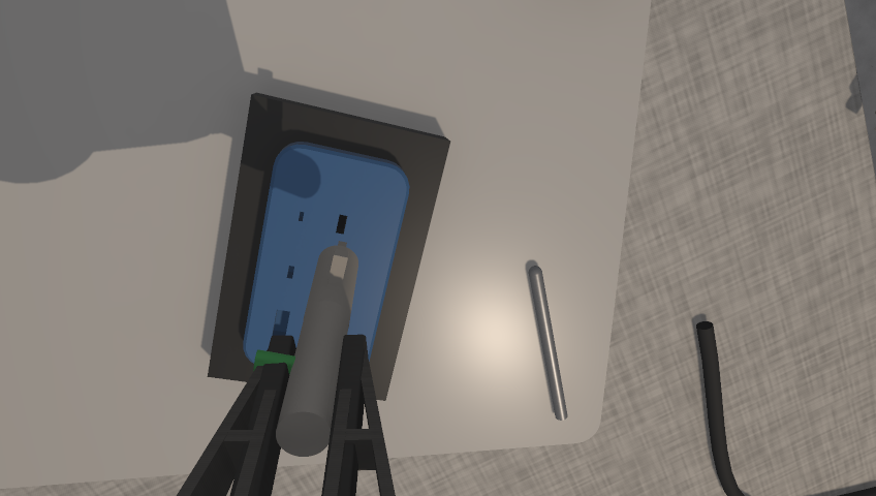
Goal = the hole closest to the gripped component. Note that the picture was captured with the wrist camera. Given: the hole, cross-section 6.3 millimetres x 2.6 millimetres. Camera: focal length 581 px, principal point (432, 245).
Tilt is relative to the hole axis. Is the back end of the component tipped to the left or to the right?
left
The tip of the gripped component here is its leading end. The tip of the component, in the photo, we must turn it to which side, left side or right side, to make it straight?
left
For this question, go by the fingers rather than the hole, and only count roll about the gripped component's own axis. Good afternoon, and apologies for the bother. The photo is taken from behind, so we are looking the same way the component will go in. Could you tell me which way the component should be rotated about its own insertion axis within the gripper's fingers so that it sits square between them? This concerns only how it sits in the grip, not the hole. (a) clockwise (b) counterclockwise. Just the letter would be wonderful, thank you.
b
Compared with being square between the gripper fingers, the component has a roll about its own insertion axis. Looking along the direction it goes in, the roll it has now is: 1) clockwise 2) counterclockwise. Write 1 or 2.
1
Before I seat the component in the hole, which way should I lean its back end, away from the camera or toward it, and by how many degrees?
Toward the camera, by 20 degrees.
